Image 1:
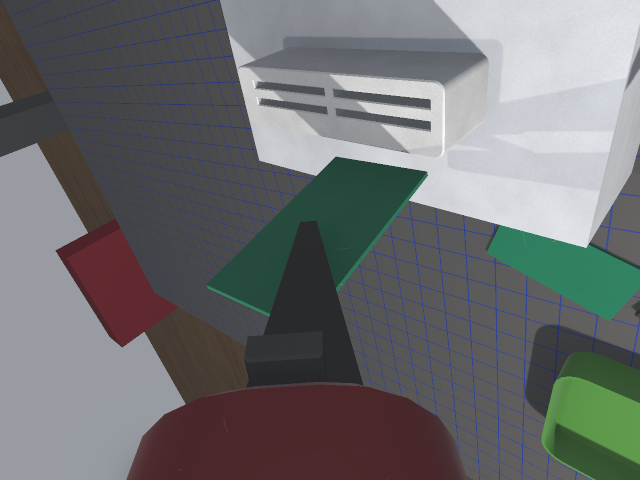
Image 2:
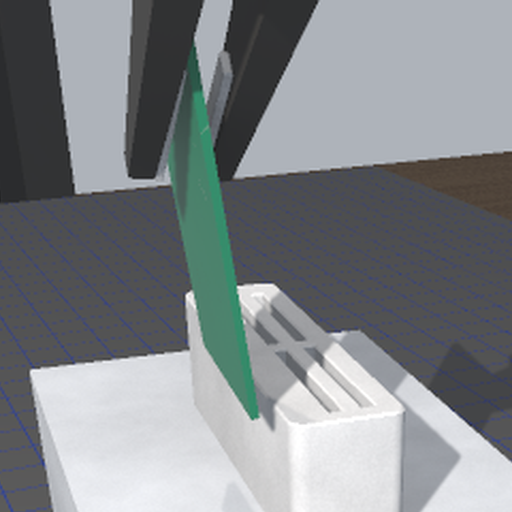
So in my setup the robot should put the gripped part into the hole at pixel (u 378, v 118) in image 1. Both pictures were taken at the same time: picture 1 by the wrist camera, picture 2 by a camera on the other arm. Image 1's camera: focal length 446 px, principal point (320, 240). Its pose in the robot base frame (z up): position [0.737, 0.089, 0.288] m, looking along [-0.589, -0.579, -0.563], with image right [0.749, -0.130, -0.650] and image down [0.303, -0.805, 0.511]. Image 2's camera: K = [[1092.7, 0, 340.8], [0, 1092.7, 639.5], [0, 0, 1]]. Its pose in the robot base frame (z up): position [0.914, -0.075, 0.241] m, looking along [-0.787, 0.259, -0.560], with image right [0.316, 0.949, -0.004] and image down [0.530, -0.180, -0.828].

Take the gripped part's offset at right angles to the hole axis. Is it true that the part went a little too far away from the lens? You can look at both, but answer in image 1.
Yes
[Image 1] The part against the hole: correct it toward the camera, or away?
toward the camera
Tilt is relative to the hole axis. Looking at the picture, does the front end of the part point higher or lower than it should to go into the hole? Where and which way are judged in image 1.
higher
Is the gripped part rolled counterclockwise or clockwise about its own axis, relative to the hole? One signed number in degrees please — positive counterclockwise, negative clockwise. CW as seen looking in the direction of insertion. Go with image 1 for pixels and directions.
0
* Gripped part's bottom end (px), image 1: (379, 165)
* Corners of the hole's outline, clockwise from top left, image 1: (334, 108), (429, 121), (429, 130), (335, 116)
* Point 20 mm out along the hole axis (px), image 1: (352, 135)
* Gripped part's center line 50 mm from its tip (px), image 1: (321, 229)
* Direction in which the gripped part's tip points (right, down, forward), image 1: [0.56, -0.64, 0.53]
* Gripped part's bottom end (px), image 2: (230, 380)
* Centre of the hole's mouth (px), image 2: (306, 378)
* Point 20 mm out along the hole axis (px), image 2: (304, 309)
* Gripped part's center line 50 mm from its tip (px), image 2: (196, 202)
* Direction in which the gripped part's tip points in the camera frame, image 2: [0.10, 0.75, 0.65]
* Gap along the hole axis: 2.3 mm
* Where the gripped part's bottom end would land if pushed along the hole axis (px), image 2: (230, 387)
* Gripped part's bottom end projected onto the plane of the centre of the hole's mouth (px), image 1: (381, 163)
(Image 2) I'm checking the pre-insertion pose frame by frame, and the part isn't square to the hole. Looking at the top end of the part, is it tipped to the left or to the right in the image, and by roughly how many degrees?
To the left, about 6°
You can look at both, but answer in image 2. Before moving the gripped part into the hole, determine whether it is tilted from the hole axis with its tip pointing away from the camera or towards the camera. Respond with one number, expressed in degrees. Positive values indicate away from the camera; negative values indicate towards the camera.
6
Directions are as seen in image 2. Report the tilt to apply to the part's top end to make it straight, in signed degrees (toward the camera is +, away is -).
-6°
